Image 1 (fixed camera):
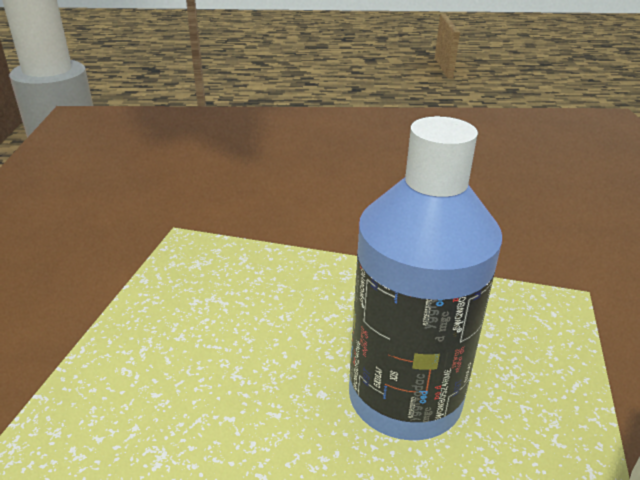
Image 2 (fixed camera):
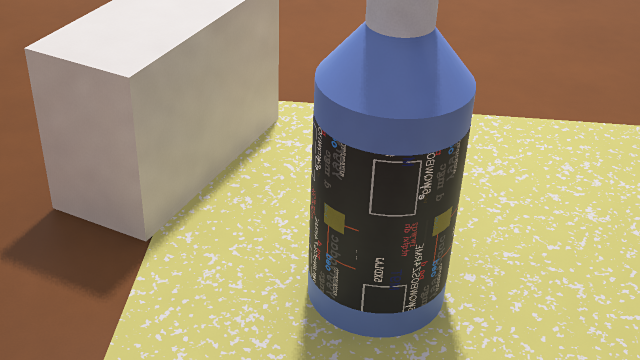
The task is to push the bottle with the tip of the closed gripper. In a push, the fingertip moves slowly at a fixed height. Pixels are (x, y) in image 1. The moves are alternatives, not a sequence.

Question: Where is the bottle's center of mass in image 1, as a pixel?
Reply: (418, 304)

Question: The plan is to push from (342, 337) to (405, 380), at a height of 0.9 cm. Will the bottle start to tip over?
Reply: No.

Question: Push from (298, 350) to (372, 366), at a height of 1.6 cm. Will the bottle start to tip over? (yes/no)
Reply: no
